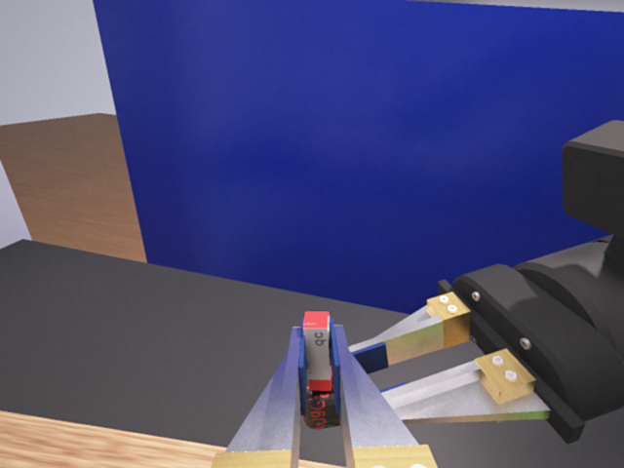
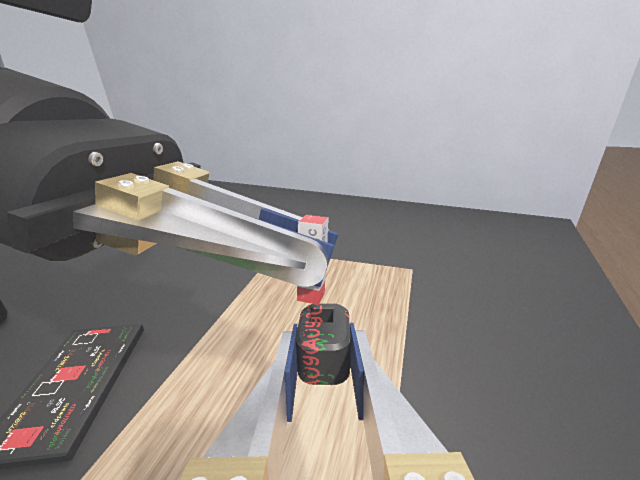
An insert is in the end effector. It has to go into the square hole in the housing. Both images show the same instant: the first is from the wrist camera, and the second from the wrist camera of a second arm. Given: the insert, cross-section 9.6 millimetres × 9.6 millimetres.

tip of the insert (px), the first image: [320, 381]
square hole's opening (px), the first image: [321, 384]
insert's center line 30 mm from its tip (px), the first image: [317, 330]
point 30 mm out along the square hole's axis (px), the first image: [319, 339]
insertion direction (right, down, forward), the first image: [0.04, 0.88, 0.48]
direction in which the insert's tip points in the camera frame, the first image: [0.06, 0.91, 0.42]
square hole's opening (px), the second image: [321, 314]
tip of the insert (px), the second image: [311, 297]
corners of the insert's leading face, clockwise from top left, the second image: [304, 290], [324, 293], [318, 305], [297, 300]
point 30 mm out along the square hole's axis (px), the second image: [319, 252]
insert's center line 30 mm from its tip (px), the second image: [313, 232]
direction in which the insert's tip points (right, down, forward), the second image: [-0.04, 0.93, 0.35]
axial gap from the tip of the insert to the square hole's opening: 8 mm
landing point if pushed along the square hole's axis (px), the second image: [311, 313]
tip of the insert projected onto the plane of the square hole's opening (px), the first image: [321, 393]
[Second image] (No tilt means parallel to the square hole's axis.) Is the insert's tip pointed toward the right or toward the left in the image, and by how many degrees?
Toward the left, 4°
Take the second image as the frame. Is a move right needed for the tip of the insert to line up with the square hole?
yes
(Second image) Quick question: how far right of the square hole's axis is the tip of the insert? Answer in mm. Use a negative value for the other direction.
-4
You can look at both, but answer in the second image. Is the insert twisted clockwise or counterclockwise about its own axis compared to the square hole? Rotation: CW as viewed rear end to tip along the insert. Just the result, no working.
clockwise
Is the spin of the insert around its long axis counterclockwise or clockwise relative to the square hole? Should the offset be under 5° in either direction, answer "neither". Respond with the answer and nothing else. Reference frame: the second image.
clockwise
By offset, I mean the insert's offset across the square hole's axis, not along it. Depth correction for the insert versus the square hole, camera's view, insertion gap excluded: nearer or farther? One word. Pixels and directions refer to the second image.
nearer
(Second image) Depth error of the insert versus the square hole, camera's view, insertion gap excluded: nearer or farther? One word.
farther
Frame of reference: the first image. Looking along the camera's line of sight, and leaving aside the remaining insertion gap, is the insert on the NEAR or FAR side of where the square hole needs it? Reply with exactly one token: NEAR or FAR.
NEAR
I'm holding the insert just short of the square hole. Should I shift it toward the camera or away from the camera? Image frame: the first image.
I should shift it away from the camera.
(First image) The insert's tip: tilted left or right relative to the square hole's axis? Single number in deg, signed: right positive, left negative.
+1
